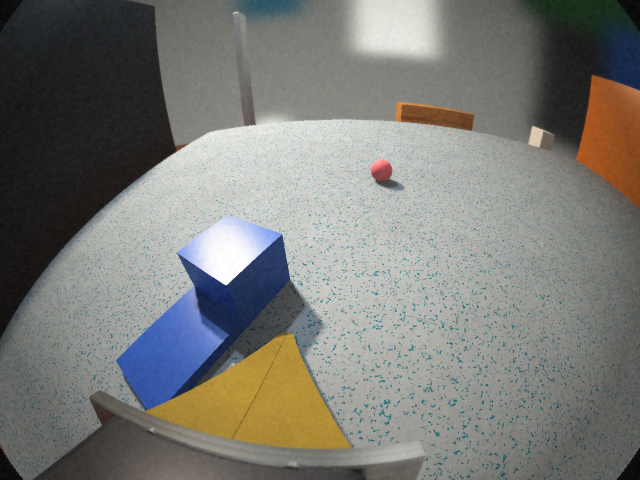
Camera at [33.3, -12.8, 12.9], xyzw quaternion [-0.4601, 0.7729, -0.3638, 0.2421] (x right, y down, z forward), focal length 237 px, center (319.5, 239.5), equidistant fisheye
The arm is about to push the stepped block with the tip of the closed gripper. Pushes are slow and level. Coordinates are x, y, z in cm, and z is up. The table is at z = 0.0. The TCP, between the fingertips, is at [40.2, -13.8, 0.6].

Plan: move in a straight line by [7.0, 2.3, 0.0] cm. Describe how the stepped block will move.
It slides, and turns counterclockwise by about 20° (seen from above).
